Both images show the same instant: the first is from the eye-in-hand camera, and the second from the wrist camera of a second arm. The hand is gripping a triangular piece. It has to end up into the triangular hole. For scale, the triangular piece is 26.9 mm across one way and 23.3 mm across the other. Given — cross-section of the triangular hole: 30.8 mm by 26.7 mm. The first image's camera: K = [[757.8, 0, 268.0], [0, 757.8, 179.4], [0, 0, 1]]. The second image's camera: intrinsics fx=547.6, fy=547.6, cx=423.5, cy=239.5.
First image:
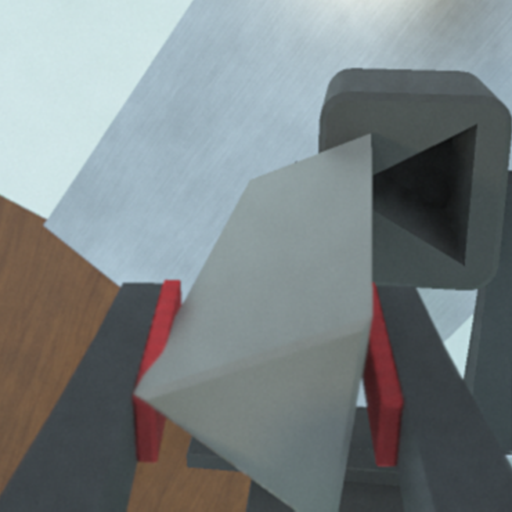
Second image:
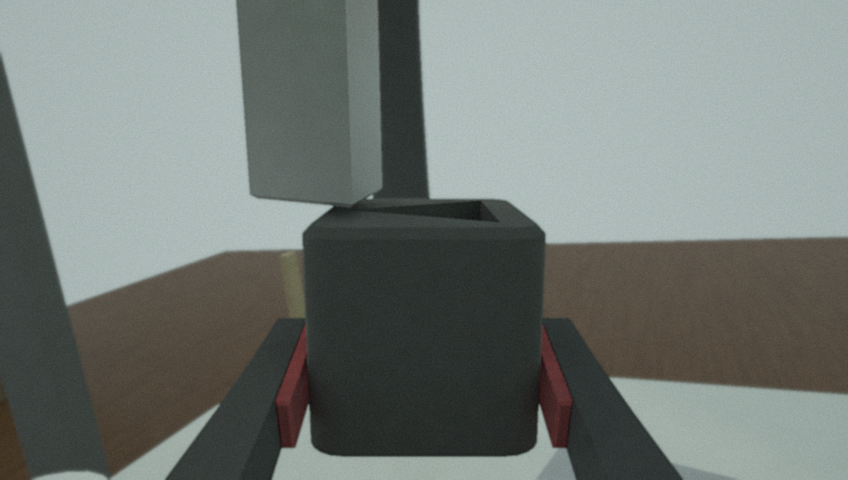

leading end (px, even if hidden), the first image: (323, 189)
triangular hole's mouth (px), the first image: (427, 194)
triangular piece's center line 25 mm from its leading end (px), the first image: (315, 230)
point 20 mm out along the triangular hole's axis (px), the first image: (436, 226)
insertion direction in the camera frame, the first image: [0.12, -0.27, 0.95]
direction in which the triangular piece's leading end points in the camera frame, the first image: [0.13, -0.28, 0.95]
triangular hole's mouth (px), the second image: (442, 209)
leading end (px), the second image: (328, 198)
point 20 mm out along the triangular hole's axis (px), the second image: (442, 100)
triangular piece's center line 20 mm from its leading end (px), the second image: (324, 89)
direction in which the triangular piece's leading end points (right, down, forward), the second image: [0.01, 0.98, 0.19]
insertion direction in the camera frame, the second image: [0.00, 0.98, 0.19]
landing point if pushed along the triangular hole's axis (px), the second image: (329, 209)
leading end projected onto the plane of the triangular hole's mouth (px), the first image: (324, 187)

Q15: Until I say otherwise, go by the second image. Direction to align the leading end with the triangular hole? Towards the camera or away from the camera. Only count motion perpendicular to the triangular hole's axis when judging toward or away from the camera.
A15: towards

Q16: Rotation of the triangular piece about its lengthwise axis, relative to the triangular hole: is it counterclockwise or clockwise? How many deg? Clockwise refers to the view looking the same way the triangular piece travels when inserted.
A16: 6° clockwise
